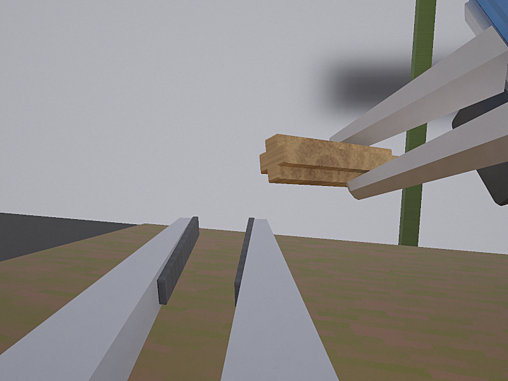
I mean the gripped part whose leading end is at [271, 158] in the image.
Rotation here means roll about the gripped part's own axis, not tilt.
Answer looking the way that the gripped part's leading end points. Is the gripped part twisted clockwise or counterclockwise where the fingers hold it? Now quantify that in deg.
counterclockwise, 19 degrees
